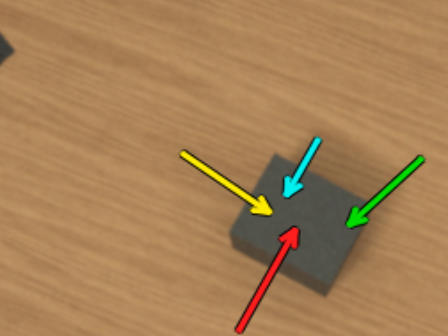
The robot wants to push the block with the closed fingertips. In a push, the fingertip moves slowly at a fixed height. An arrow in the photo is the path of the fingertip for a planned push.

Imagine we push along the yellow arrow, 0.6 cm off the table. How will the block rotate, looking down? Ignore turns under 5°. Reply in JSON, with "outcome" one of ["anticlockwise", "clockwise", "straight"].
{"outcome": "straight"}

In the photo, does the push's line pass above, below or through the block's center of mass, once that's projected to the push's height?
Through it

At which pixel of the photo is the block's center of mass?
(300, 226)

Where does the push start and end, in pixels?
From (183, 153) to (269, 212)
